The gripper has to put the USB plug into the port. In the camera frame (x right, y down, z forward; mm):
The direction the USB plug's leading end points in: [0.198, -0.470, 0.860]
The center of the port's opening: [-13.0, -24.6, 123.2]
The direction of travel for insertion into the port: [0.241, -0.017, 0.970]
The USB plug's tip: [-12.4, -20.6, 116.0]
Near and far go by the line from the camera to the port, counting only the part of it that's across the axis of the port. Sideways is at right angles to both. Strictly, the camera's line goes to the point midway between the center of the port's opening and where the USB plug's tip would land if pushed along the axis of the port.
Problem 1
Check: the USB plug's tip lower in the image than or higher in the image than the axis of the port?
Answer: lower
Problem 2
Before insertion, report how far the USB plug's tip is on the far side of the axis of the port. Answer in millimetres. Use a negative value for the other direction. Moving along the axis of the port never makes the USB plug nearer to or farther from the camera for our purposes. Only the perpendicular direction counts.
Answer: -3.8
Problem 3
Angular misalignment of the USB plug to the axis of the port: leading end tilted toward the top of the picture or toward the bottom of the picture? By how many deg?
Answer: up, 24 degrees
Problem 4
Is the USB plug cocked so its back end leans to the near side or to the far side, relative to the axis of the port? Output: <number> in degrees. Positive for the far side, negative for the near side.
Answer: -14
